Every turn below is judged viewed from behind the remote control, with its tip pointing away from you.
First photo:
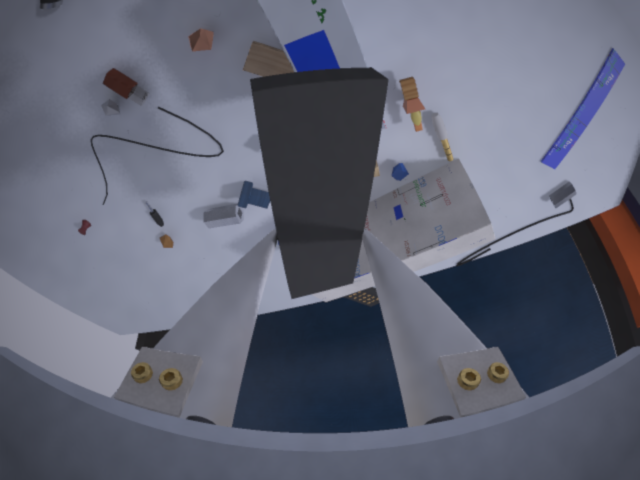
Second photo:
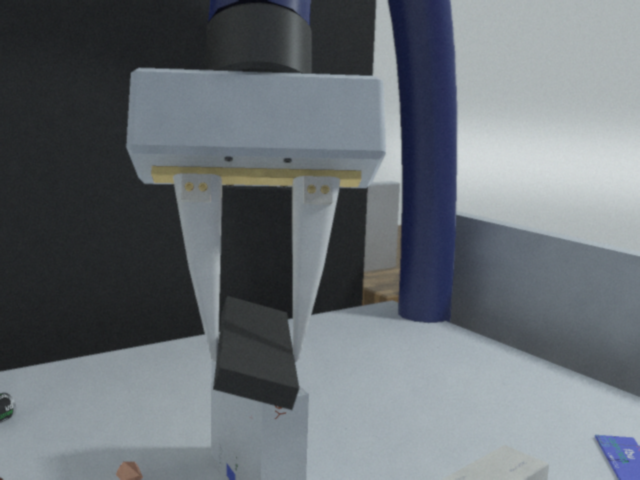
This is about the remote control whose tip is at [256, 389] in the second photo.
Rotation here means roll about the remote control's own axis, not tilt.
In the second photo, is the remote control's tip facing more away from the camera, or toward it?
Toward

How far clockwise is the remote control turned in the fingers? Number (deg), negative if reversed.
-16
